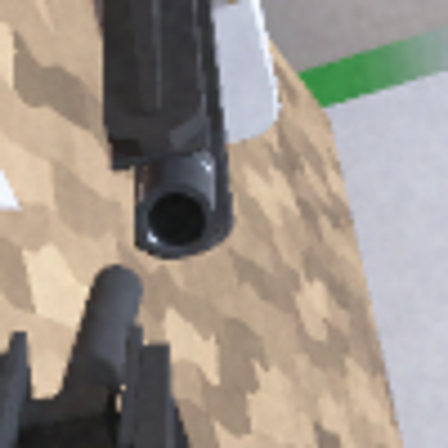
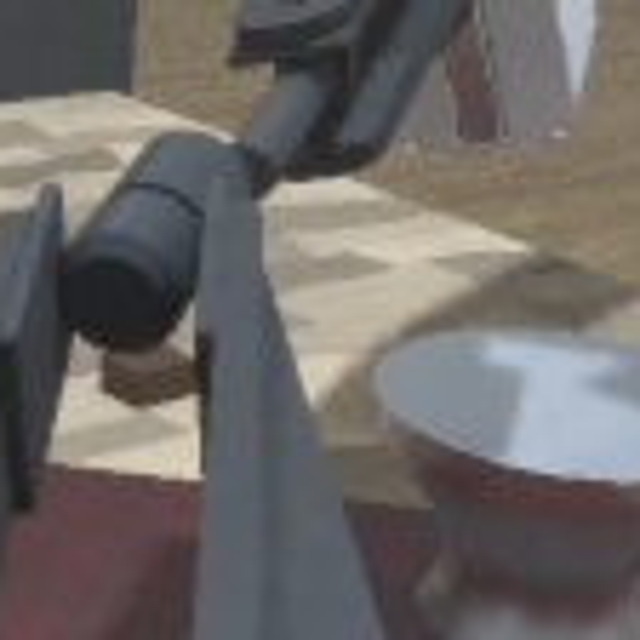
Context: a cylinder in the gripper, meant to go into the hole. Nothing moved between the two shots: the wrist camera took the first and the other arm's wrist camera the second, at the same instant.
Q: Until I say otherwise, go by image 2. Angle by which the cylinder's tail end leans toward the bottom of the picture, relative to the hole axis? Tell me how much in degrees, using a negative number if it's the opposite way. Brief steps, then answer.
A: Tip at [247, 173]
30 mm back along its center line: [295, 100]
If it were straight, that would be at [300, 88]
The difference has a component of 11.7 px toward the bottom of the picture
At about 7.09 px/mm, that's 11.7 / 7.09 = 1.7 mm
Its tail end leans asin(1.7 / 30) = 3° that way, so its tip points toward the top of the picture
=> +3
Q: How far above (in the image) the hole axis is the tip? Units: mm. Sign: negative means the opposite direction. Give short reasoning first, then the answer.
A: Tip at [247, 173], hole at [191, 185]
Gap along the axis ≈ 23.5 mm
Pushed straight in, it lands at [196, 254]
Its miss has a component of 69.2 px toward the bottom of the picture
Scale that way ≈ 8.61 px/mm
Offset = 69.2 / 8.61 = 8.0 mm
=> -8.0
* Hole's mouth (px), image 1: [175, 221]
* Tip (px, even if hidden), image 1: [117, 287]
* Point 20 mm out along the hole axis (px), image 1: [172, 266]
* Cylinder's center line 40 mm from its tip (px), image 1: [82, 420]
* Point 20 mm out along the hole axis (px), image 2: [236, 119]
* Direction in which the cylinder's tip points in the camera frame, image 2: [-0.18, 0.36, -0.92]
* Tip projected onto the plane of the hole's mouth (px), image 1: [126, 232]
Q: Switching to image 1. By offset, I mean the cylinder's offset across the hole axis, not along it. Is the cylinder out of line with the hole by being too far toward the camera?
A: No
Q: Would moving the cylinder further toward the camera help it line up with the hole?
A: Yes
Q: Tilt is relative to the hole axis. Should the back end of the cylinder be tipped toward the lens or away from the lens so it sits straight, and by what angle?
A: Toward the lens, 2°
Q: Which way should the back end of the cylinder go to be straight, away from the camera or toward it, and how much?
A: Toward the camera, 2 degrees.
